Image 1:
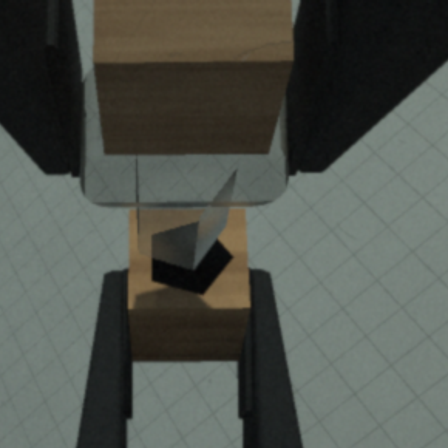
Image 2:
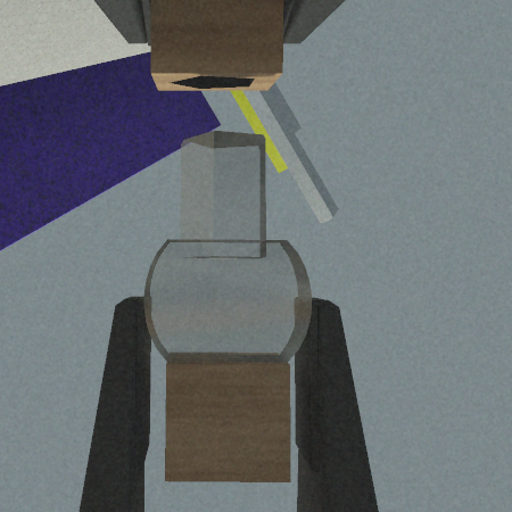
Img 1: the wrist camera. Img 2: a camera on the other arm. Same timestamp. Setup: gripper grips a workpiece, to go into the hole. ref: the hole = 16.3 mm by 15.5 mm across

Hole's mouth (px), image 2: [214, 82]
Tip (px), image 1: [177, 228]
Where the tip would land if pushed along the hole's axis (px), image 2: [226, 82]
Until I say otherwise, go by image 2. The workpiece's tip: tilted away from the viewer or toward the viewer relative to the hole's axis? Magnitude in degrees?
Away, 10°
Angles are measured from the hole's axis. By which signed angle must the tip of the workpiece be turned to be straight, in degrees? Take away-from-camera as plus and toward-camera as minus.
-10°
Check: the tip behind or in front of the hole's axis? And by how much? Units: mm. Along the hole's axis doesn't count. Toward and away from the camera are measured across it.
In front, 0.7 mm
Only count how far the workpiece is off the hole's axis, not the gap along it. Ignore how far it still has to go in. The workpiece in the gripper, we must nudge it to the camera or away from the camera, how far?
Away from the camera, 0.7 mm.
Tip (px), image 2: [226, 140]
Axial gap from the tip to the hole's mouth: 10.7 mm
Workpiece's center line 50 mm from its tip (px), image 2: [225, 415]
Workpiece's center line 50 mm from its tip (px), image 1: [188, 46]
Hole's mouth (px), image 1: [188, 257]
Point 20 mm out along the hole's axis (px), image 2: [214, 190]
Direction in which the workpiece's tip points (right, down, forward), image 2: [0.01, -1.00, 0.10]
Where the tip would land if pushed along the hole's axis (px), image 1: [176, 261]
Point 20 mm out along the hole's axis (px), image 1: [191, 192]
